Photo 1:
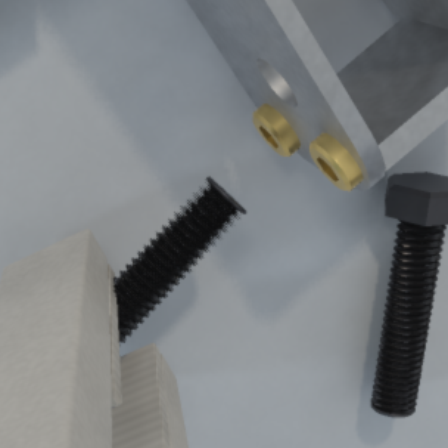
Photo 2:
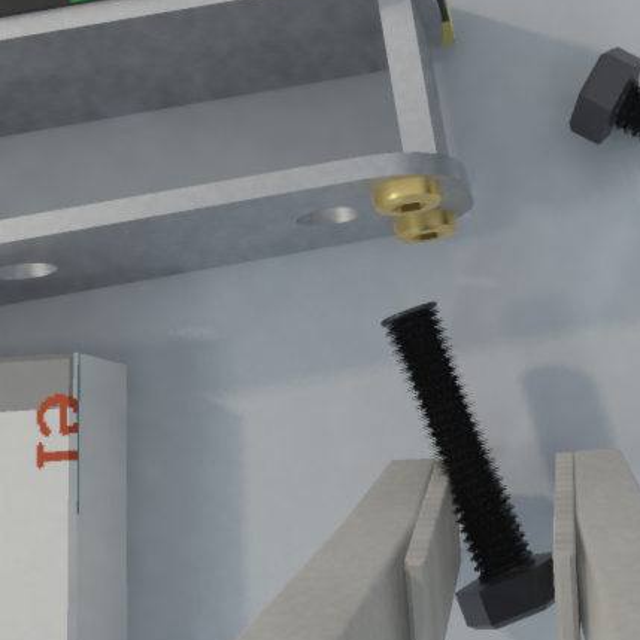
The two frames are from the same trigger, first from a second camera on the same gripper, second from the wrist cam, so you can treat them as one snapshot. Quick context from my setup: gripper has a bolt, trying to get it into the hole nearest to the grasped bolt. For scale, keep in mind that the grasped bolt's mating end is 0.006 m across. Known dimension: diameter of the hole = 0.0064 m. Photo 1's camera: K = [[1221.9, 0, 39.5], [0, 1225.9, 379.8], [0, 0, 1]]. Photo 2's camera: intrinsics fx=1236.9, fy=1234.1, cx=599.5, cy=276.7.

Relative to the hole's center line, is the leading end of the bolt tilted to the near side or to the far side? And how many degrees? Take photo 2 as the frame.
near side, 4°
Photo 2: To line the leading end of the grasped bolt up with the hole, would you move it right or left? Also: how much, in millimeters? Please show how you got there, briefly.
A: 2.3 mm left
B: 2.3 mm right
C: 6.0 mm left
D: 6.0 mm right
Leading end at (408, 311), hole at (329, 216)
Gap along the axis ≈ 10.8 mm
Pushed straight in, it lands at (390, 205)
Its miss has a component of 62.1 px right
Scale that way ≈ 10.35 px/mm
Offset = 62.1 / 10.35 = 6.0 mm
Answer: C
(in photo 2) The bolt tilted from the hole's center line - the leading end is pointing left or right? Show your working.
Leading end at (408, 311)
30 mm back along its center line: (519, 603)
If it were straight, that would be at (459, 625)
The difference has a component of 63.7 px right
At about 10.69 px/mm, that's 63.7 / 10.69 = 6.0 mm
Its rear end leans asin(6.0 / 30) = 12° that way, so its leading end points left
Answer: left
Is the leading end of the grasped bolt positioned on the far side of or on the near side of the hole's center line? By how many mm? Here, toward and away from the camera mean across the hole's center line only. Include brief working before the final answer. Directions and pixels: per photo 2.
Photo 2: leading end at (408, 311), hole at (329, 216)
Photo 1: leading end at (228, 193), hole at (277, 82)
Let g be the gap along the axis, d the offset away from photo 2's camera, and s the offset to the right in photo 2
s ≈ 6.0 mm
In photo 2 it looks 10.1 mm out along the axis: 0.97 g + 0.24 d - 0.01 s = 10.1
In photo 1 it looks 5.6 mm across the axis (down is positive): -0.57 d + 0.82 s = 5.6
Solving: g = 10.8 mm, d = -1.2 mm
Answer: near side, 1.2 mm
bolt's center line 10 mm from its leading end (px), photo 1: (164, 262)
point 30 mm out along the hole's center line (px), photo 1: (57, 270)
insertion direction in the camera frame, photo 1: [0.76, -0.64, -0.06]
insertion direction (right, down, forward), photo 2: [-0.18, -0.97, 0.16]
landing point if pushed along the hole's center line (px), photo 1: (306, 127)
